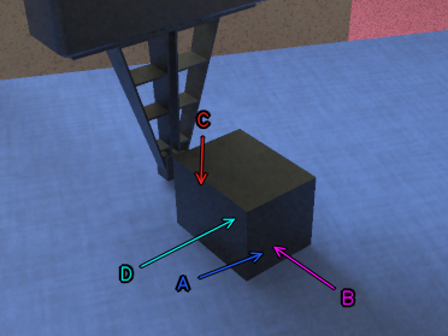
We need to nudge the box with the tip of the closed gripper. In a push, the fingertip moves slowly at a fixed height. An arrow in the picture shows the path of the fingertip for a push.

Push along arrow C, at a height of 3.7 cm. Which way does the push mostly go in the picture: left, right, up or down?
down

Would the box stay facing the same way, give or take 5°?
No
